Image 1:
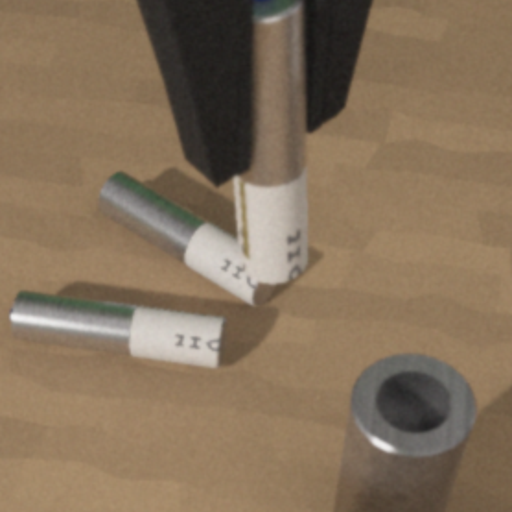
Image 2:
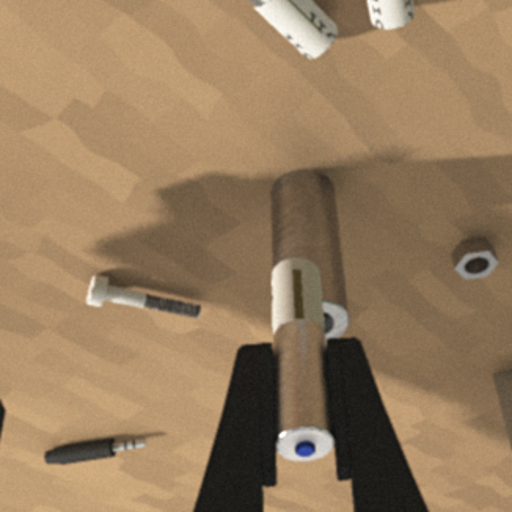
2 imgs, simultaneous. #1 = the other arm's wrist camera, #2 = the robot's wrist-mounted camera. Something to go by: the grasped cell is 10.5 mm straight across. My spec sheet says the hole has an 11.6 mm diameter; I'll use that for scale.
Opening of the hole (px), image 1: (413, 401)
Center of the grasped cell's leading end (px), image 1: (274, 261)
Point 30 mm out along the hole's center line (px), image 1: (445, 266)
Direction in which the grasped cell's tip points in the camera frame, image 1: [0.08, 0.55, 0.83]
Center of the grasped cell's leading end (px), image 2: (295, 274)
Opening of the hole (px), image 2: (312, 324)
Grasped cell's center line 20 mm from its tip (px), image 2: (299, 342)
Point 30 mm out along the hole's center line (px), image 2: (319, 429)
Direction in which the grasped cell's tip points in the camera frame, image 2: [-0.11, -0.66, 0.75]
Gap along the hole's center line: 8.5 mm
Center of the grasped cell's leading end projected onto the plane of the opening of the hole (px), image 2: (294, 246)
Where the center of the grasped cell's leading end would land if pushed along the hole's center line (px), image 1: (272, 297)
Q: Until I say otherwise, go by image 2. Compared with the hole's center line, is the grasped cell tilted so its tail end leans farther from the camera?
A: No
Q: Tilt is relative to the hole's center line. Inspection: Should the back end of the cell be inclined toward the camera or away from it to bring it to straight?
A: The back end should be inclined 6° away from the camera.
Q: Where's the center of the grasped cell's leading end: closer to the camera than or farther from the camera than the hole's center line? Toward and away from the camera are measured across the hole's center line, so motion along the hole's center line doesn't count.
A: Closer
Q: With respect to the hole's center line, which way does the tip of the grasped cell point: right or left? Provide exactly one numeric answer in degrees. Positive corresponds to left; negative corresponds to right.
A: 0
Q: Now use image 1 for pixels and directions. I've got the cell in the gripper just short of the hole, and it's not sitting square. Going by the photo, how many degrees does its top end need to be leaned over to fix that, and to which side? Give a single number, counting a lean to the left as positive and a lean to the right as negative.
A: -4°
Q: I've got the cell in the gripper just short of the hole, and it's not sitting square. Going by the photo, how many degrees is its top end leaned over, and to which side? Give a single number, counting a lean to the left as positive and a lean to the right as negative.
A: 4°
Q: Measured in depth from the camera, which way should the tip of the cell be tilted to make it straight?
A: Away from the camera
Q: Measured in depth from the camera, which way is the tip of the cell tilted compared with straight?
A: Toward the camera
